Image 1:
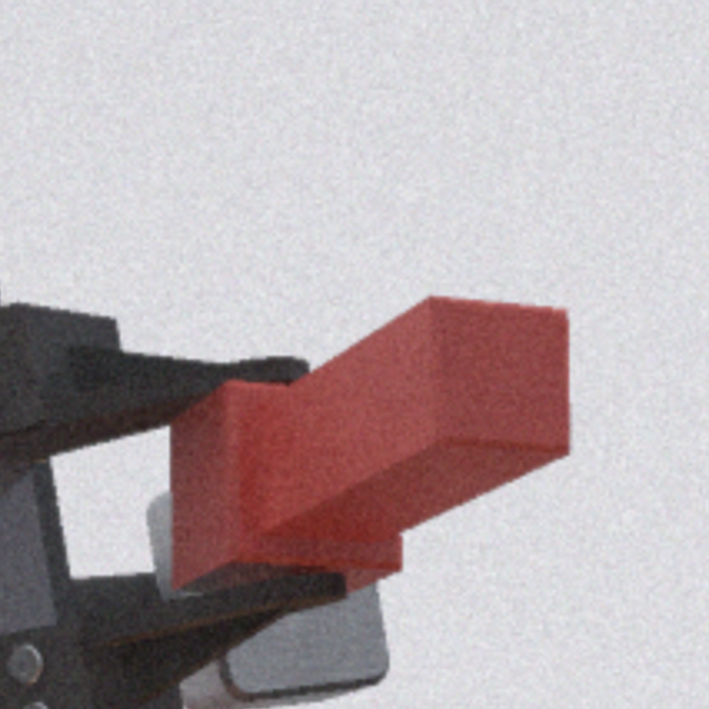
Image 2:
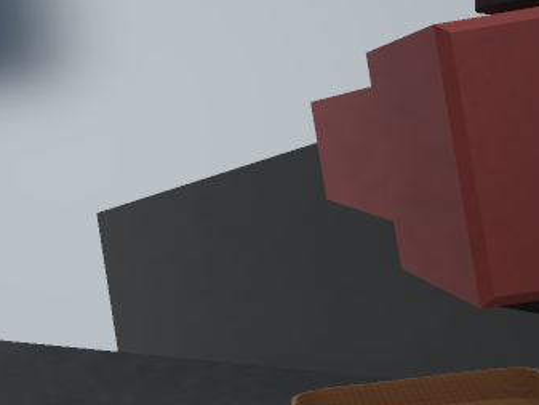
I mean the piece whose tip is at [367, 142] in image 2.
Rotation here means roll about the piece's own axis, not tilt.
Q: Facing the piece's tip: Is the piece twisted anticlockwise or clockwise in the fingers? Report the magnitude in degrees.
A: clockwise, 9°
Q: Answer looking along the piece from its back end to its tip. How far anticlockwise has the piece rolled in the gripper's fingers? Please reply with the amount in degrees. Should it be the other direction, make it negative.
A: +9
